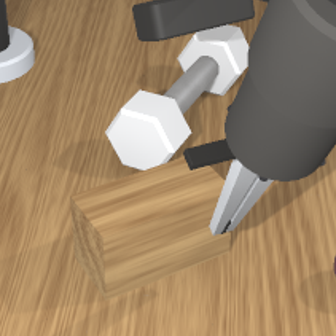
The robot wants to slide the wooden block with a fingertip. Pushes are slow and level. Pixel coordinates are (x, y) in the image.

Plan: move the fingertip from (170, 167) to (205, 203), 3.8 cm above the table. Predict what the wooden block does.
It slides, and turns clockwise by about 40° (seen from above).
